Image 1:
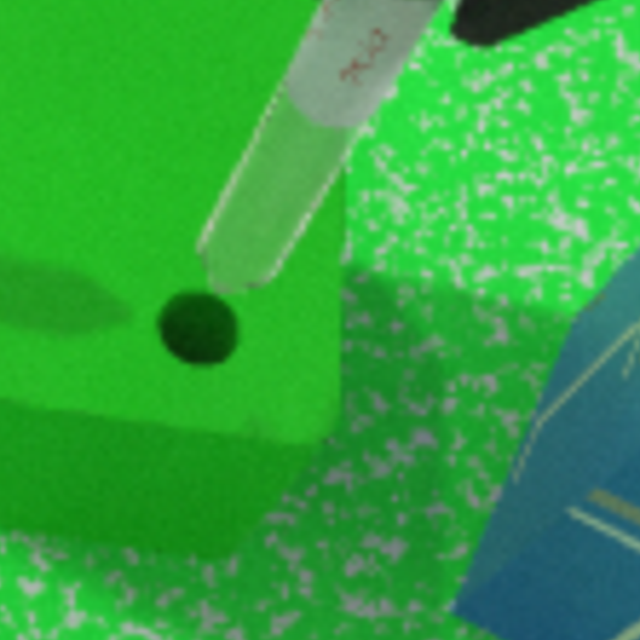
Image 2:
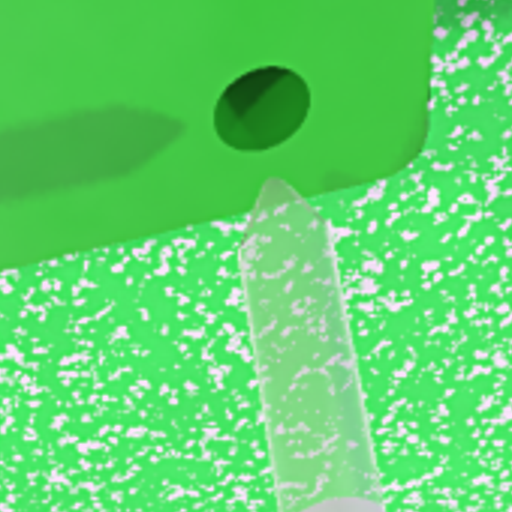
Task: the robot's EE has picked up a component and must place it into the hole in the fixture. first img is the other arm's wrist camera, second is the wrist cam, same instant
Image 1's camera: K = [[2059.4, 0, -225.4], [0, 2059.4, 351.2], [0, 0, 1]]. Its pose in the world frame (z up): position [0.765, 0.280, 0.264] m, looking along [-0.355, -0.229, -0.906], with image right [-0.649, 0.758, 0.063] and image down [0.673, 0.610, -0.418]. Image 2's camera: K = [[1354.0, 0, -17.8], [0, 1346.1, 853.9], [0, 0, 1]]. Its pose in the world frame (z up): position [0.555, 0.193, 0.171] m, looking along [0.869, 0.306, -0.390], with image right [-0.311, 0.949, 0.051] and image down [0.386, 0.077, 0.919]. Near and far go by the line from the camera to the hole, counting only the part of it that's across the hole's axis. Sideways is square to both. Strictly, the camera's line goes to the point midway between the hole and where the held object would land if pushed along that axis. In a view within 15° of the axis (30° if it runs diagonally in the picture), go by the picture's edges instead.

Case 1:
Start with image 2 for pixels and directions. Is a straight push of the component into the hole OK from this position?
Yes. It's lined up and straight, so push it straight in.
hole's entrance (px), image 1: (198, 328)
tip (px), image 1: (221, 285)
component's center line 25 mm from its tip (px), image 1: (281, 179)
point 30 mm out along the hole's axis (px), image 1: (267, 209)
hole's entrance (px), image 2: (261, 110)
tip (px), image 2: (273, 186)
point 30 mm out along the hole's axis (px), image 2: (301, 322)
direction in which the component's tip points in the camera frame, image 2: [-0.05, -0.92, 0.39]
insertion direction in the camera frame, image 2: [-0.05, -0.92, 0.39]
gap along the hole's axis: 0.0114 m
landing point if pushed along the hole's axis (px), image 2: (259, 110)
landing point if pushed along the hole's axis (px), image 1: (196, 327)
